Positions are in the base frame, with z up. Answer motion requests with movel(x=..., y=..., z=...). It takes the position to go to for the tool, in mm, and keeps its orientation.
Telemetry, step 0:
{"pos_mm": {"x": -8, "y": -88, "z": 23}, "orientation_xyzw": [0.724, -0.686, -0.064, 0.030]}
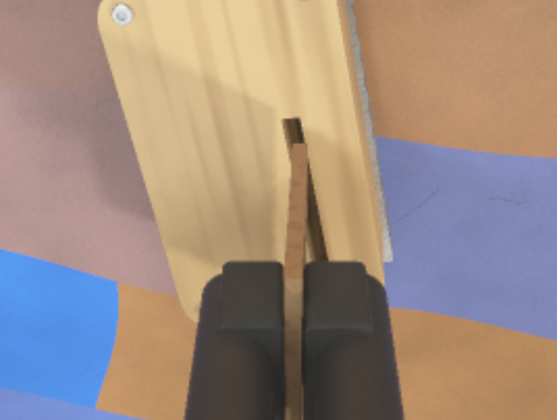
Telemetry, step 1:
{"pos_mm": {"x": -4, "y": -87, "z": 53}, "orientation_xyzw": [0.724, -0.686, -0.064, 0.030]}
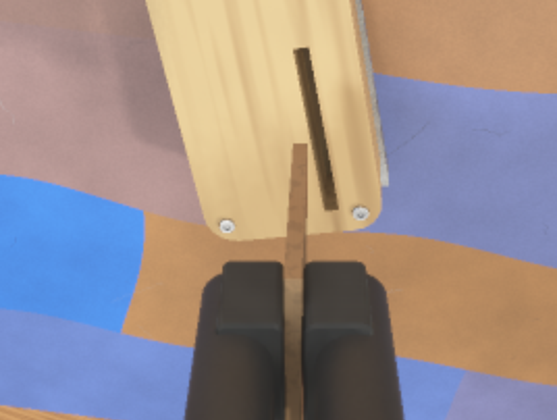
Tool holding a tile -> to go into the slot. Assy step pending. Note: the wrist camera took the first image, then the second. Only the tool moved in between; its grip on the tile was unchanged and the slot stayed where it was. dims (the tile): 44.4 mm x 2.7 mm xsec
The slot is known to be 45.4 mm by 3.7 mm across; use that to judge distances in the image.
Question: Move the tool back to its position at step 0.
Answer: movel(x=-8, y=-88, z=23)
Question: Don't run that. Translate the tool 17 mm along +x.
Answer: movel(x=13, y=-87, z=53)
